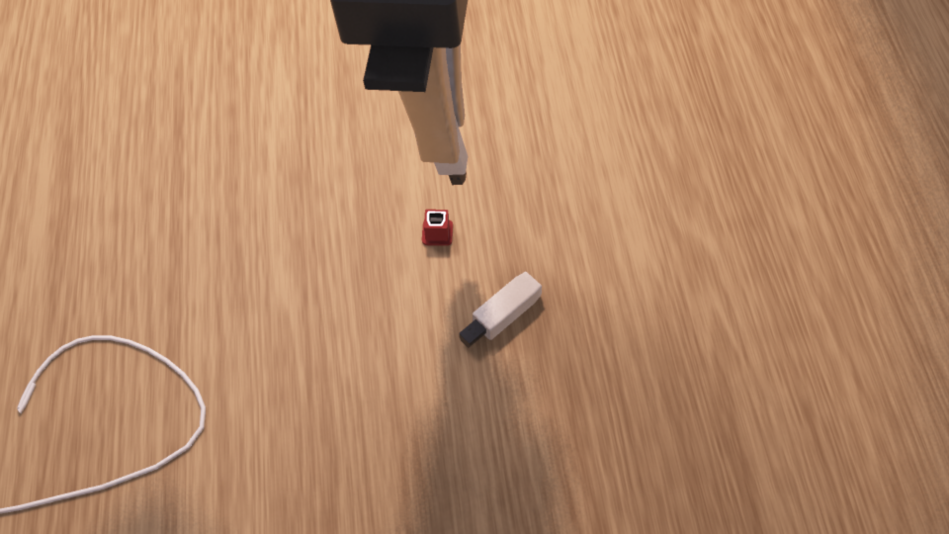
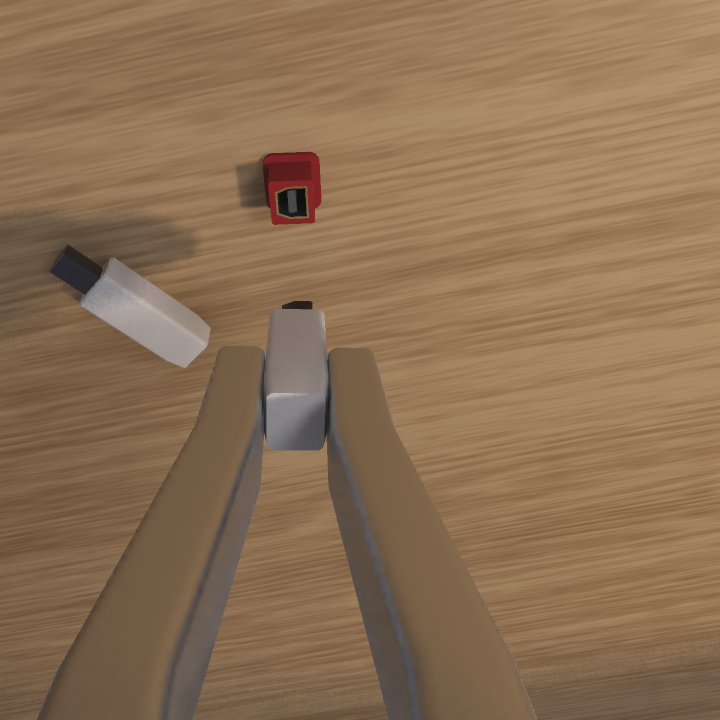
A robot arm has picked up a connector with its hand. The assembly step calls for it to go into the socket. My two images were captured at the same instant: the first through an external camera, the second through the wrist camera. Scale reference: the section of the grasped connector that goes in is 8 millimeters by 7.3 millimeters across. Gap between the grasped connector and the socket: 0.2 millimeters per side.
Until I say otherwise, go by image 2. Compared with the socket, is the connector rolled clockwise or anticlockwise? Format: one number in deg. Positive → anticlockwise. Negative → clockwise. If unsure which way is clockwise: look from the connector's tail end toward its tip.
-4
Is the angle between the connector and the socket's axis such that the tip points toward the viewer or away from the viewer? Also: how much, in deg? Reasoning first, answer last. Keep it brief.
If it were straight, the connector would be seen about 34° from end-on
It's seen about 24° from end-on
Its tail end leans 34 - 24 = 10° toward the viewer, so its tip points away from the viewer
Answer: away, 10°
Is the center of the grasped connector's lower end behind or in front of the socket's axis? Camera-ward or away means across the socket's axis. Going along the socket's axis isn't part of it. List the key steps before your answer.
Image 2: tip at [296, 315], socket at [292, 202]
Image 1: tip at [458, 179], socket at [436, 218]
Let g be the gap along the axis, d the offset away from image 2's camera, and s the offset to the right in image 2
s ≈ 1.7 mm
In image 2 it looks 27.1 mm out along the axis: 0.43 g + 0.9 d - 0.01 s = 27.1
In image 1 it looks 18.7 mm out along the axis: 0.55 g - 0.18 d + 0.81 s = 18.7
Solving: g = 35.8 mm, d = 13.0 mm
Answer: behind
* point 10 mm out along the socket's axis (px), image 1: [435, 208]
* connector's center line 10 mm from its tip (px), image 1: [454, 167]
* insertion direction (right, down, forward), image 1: [0.02, 0.51, 0.86]
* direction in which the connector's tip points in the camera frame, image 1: [0.19, 0.51, 0.84]
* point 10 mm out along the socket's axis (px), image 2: [291, 219]
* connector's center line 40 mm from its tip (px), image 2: [296, 396]
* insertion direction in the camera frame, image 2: [-0.06, -0.59, 0.80]
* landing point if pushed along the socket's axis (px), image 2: [297, 245]
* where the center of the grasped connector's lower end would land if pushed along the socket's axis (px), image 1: [460, 218]
